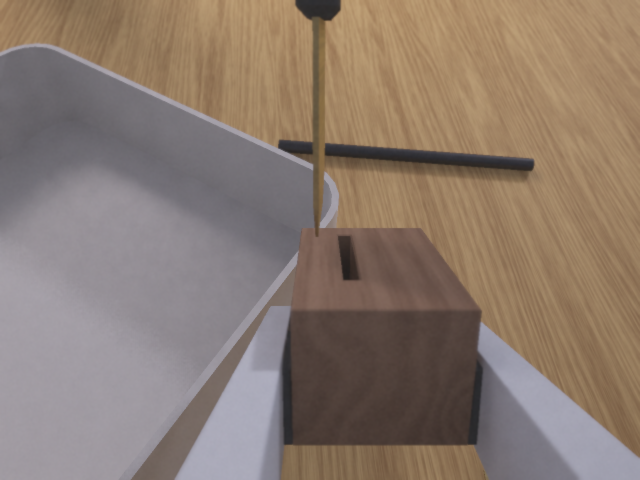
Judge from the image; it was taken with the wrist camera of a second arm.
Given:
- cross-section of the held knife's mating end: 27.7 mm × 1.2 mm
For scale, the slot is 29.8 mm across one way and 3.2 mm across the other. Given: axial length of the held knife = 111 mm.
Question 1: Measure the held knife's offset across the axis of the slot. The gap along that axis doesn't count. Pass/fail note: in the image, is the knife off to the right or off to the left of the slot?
Off to the left
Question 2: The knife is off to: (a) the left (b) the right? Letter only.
a
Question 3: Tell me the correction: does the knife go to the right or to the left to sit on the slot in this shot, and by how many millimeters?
To the right, 6.3 millimeters
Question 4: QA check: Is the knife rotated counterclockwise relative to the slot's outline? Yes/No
No
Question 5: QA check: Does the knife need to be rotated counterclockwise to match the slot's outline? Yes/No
Yes
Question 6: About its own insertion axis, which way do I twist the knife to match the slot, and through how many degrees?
Counterclockwise, through 3 degrees.
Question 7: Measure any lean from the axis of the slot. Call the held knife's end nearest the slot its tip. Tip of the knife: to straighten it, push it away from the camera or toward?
Toward
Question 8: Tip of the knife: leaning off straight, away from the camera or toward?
Away
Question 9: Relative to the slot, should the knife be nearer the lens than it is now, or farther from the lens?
Nearer
